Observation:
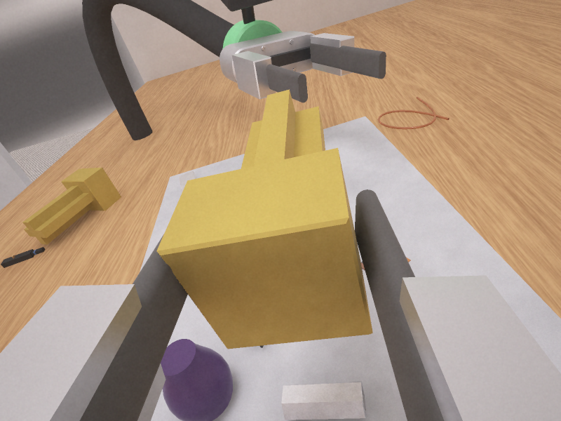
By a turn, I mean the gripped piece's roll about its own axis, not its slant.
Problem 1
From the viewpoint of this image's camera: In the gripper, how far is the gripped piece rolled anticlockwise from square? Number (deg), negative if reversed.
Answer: 12

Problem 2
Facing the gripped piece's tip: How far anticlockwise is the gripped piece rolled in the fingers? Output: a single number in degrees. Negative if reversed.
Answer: -12

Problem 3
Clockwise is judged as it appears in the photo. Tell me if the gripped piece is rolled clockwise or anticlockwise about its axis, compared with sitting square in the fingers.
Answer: anticlockwise
